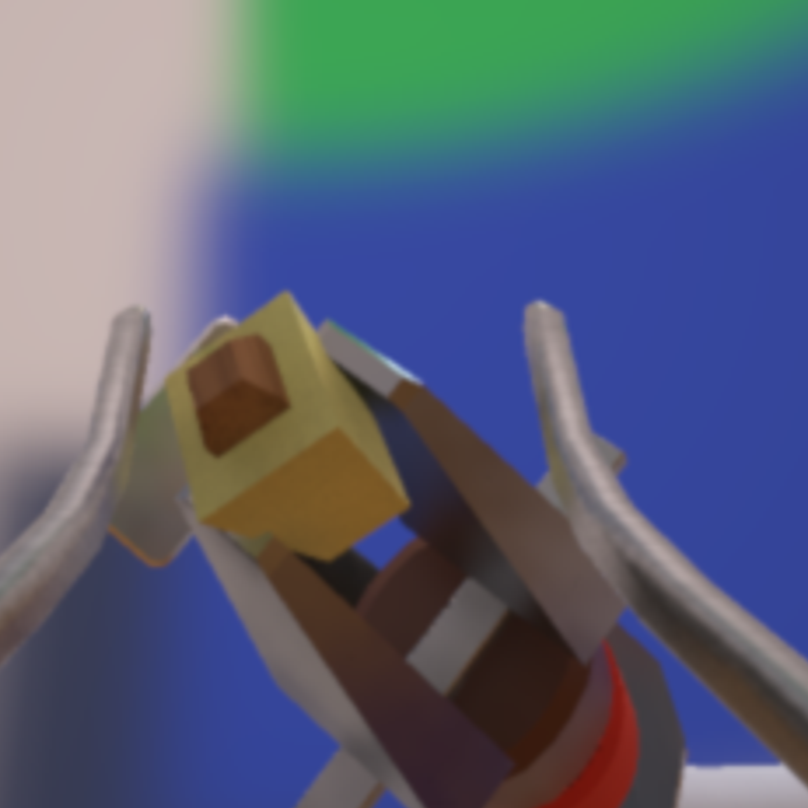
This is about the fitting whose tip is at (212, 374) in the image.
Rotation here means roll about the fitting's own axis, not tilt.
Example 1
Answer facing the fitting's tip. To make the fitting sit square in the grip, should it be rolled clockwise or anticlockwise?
anticlockwise

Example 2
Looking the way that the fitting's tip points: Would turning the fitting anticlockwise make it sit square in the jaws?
no

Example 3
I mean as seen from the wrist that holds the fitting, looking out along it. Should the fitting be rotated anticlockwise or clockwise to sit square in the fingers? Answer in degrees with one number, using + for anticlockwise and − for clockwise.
-26.7
